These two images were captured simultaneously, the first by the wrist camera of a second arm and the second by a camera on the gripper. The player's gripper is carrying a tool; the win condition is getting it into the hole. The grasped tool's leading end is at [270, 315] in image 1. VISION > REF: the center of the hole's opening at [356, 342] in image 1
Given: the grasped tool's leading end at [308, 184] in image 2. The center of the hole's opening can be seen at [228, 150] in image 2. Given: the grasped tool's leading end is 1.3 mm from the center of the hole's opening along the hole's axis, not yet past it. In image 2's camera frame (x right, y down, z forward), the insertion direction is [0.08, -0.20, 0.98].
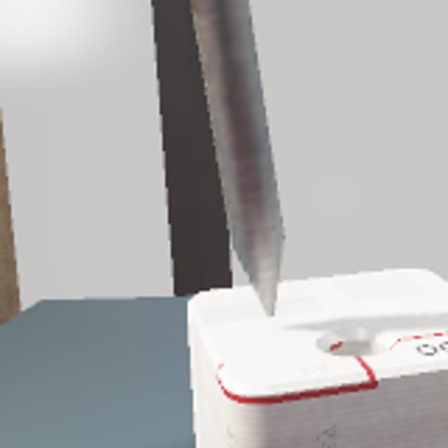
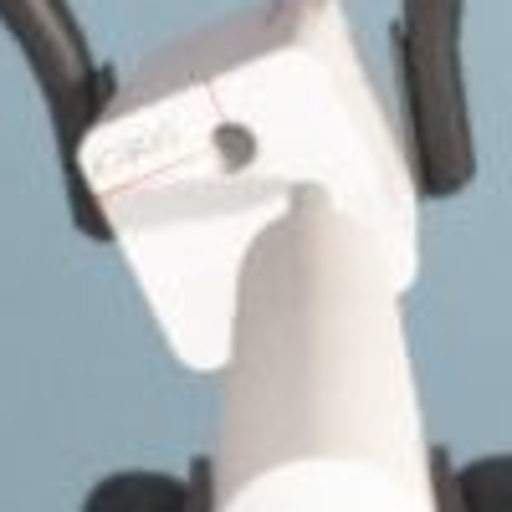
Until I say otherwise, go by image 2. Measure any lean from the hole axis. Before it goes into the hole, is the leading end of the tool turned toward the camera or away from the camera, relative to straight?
away

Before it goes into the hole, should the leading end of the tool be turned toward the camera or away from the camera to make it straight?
toward

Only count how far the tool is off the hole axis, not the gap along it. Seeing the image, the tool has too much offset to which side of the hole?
The right

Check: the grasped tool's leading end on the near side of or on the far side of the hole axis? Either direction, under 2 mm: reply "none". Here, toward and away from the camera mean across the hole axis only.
none

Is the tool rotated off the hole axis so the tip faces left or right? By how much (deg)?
left, 3°

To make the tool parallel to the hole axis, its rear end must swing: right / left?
left
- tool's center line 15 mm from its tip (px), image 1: [246, 165]
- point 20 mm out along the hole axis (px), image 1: [350, 124]
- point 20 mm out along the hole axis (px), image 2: [203, 216]
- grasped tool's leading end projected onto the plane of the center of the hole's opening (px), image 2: [309, 180]
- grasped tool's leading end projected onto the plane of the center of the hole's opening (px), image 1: [271, 328]

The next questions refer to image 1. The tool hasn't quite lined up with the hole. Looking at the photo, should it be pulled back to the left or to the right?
It should be pulled back to the right.

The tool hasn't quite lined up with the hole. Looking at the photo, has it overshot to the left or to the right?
It has overshot to the left.

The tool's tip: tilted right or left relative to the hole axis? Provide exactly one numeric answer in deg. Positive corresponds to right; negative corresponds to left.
6

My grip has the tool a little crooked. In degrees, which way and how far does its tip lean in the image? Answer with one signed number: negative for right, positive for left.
-6°
